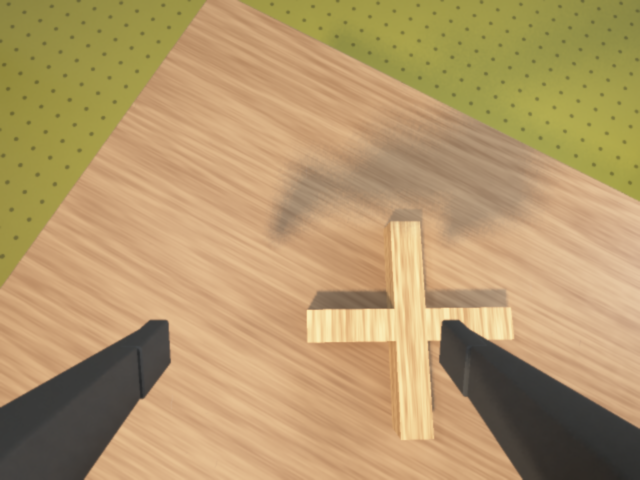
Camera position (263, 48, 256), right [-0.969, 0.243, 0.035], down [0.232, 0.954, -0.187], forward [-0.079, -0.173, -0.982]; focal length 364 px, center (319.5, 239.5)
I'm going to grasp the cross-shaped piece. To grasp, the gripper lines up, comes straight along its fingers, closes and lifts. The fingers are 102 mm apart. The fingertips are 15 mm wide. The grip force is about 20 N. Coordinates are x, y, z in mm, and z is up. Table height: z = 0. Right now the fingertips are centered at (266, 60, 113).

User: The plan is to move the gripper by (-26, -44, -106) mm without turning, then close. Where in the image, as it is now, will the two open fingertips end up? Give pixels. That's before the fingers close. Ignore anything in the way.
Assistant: (254, 254) and (401, 255)

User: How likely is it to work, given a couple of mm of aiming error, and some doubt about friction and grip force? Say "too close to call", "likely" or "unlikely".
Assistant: unlikely
